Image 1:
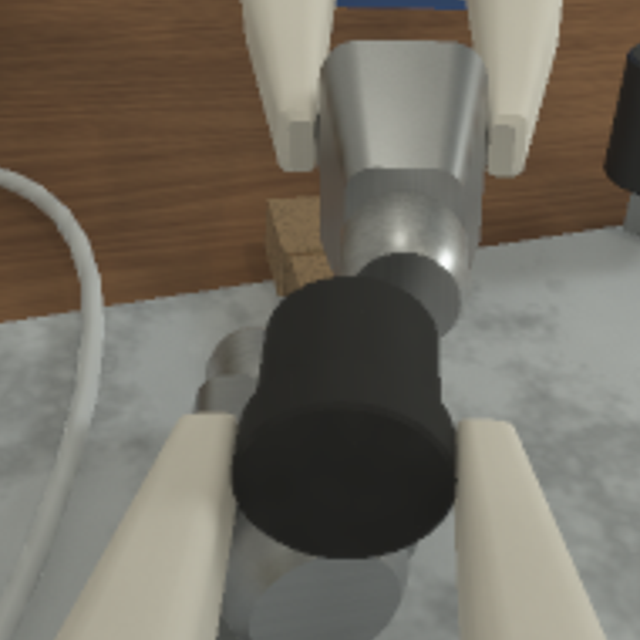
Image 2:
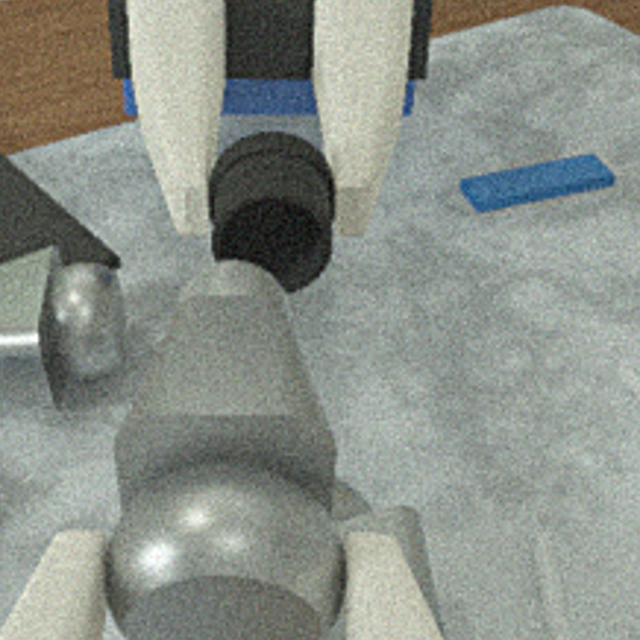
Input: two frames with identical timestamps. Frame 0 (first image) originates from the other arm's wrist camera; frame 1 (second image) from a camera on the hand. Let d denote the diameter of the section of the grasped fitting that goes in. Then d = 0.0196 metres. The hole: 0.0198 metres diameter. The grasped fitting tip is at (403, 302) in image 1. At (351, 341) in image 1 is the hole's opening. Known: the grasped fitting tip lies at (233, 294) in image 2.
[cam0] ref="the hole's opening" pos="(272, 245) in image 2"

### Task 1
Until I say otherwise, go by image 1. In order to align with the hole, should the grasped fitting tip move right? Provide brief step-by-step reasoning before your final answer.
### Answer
Tip at (403, 302), hole at (351, 341)
Gap along the axis ≈ 11.9 mm
Pushed straight in, it lands at (403, 361)
Its miss has a component of 52.4 px right
Scale that way ≈ 7.6 px/mm
Offset = 52.4 / 7.6 = 6.9 mm
=> no
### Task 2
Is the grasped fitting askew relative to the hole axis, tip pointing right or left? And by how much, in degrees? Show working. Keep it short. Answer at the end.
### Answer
Tip at (403, 302)
50 mm back along its center line: (401, 154)
If it were straight, that would be at (403, 116)
The difference has a component of 0.7 px left
At about 5.57 px/mm, that's 0.7 / 5.57 = 0.1 mm
Its tail end leans asin(0.1 / 50) = 0° that way
=> 0°
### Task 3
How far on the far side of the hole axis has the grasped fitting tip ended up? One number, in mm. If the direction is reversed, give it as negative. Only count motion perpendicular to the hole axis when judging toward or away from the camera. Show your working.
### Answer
Image 1: tip at (403, 302), hole at (351, 341)
Image 2: tip at (233, 294), hole at (272, 245)
Let g be the gap along the axis, d the offset away from image 1's camera, and s the offset to the right in image 1
s ≈ 6.9 mm
In image 1 it looks 5.8 mm out along the axis: 0.68 g - 0.74 d + 0.02 s = 5.8
In image 2 it looks 8.7 mm out along the axis: 0.5 g + 0.86 d - 0.01 s = 8.7
Solving: g = 11.9 mm, d = 3.3 mm
=> 3.3
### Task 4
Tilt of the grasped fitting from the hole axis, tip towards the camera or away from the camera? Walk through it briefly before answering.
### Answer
Tip at (403, 302)
50 mm back along its center line: (401, 154)
If it were straight, that would be at (403, 116)
The difference has a component of 36.8 px away from the camera
At about 4.7 px/mm, that's 36.8 / 4.7 = 7.8 mm
Its tail end leans asin(7.8 / 50) = 9° that way, so its tip points towards the camera
=> towards
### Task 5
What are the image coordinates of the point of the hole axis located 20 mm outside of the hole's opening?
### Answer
(357, 246)
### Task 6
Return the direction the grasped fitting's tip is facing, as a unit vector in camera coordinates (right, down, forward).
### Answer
[-0.01, 0.36, -0.93]
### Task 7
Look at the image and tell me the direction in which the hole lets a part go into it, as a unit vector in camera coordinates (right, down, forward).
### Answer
[-0.02, 0.51, -0.86]
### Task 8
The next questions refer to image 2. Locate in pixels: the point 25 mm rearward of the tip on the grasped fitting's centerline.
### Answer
(230, 400)
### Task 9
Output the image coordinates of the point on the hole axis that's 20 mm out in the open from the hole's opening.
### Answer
(273, 305)
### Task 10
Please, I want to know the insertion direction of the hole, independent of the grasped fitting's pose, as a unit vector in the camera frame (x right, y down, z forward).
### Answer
[0.02, -0.51, 0.86]
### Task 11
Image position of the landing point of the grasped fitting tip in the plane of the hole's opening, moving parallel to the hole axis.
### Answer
(235, 260)
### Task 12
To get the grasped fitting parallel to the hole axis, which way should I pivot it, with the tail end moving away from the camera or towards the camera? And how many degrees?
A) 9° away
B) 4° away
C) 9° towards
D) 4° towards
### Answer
C
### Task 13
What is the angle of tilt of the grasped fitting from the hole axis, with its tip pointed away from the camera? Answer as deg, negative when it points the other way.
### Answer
-9
